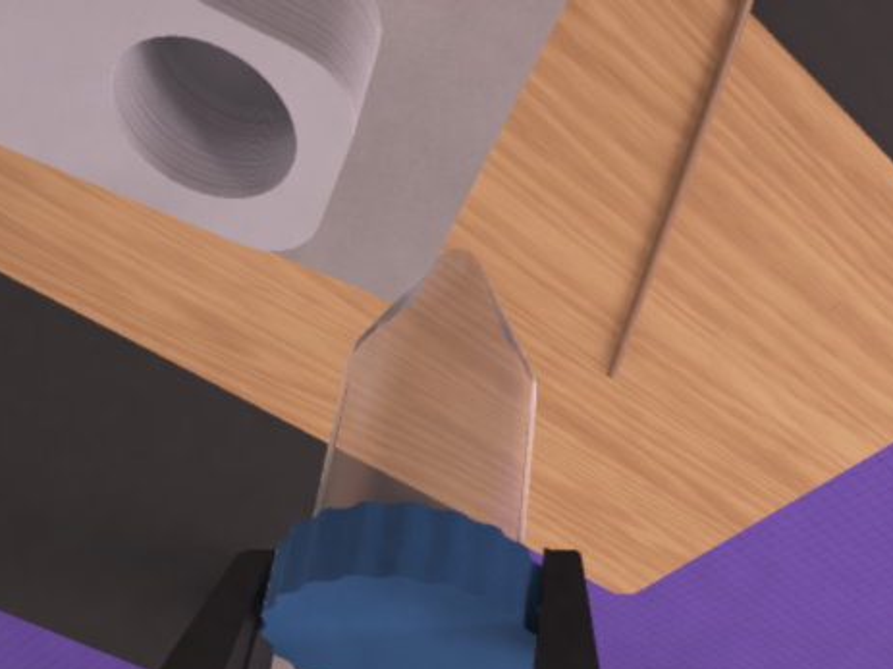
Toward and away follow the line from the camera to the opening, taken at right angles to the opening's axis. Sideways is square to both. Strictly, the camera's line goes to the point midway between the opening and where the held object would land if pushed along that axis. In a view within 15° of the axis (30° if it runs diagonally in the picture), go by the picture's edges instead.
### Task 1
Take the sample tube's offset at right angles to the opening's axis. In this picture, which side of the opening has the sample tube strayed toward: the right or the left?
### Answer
It has strayed toward the right.
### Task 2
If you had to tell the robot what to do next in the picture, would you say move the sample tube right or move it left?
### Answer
I'd say move it left.
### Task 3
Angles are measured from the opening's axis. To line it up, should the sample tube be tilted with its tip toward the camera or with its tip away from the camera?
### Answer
Tilt it 3° with its tip away from the camera.
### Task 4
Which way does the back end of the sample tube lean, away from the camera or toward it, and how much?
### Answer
Away from the camera, 3 degrees.
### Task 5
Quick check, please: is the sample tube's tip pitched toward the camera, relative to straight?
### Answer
Yes
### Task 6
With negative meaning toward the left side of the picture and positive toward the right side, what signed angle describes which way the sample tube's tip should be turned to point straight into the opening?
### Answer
+2°
